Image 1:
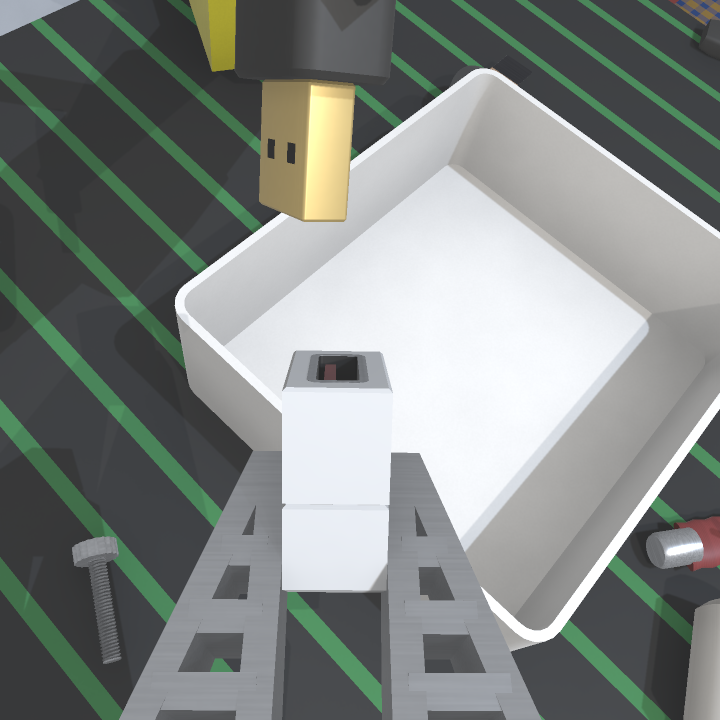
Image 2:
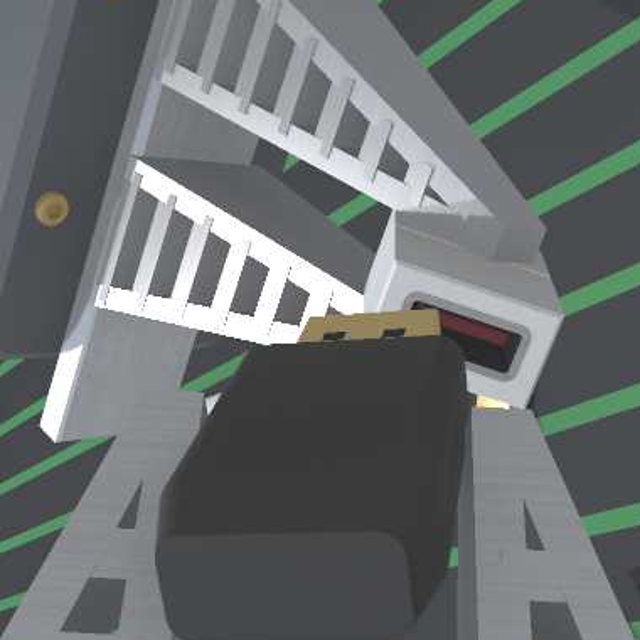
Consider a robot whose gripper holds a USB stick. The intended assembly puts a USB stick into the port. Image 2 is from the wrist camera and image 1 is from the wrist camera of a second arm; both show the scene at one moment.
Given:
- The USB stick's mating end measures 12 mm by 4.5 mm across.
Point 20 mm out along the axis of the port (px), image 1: [340, 193]
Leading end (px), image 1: [300, 212]
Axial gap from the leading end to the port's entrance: 18.1 mm
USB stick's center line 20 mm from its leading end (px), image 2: [340, 431]
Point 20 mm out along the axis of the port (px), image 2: [471, 416]
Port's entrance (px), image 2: [461, 337]
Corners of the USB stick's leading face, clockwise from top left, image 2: [308, 315], [438, 307], [443, 353], [314, 360]

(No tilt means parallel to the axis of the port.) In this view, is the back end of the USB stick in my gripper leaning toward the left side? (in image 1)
No

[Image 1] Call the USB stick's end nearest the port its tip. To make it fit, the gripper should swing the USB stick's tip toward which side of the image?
Right

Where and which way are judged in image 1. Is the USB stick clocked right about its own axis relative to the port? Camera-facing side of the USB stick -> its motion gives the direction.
Yes
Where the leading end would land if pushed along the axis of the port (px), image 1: [299, 391]

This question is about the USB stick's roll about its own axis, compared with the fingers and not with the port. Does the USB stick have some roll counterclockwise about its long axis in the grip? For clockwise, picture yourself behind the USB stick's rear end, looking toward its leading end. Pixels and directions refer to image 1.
Yes
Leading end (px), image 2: [375, 334]
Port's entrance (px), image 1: [337, 367]

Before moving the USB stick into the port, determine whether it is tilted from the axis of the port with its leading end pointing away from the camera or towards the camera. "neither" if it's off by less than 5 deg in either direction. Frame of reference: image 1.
Away
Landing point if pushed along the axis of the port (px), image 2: [378, 272]
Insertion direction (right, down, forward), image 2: [0.05, -0.31, 0.95]
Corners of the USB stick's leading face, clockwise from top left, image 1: [258, 203], [298, 204], [347, 222], [302, 222]
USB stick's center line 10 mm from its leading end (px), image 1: [305, 104]

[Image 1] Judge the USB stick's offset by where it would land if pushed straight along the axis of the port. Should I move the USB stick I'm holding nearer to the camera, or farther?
I should move it farther.

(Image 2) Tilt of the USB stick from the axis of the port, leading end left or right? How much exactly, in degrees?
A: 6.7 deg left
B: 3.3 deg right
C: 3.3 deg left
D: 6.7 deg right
D

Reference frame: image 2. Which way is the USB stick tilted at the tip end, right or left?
Right
